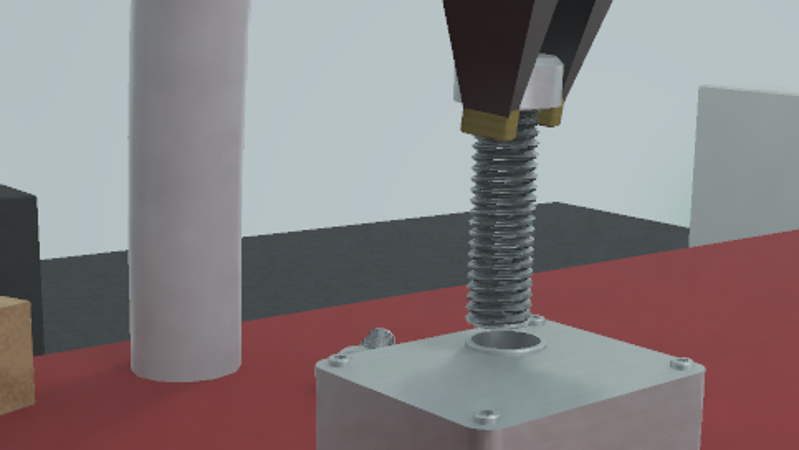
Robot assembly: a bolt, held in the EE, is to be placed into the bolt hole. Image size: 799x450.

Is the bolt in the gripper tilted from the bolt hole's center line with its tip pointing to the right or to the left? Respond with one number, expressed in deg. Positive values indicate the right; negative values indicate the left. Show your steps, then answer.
Tip at (498, 321)
30 mm back along its center line: (503, 198)
If it were straight, that would be at (502, 197)
The difference has a component of 1.4 px to the right
At about 4.28 px/mm, that's 1.4 / 4.28 = 0.3 mm
Its back end leans asin(0.3 / 30) = 1° that way, so its tip points to the left
=> -1
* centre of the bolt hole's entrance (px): (505, 339)
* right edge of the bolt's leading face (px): (528, 322)
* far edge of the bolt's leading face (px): (498, 313)
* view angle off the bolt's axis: 74 deg
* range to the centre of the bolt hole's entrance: 30.2 cm
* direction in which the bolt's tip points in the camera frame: [-0.05, 0.97, 0.23]

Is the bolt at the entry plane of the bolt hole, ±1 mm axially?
no
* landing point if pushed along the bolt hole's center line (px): (497, 342)
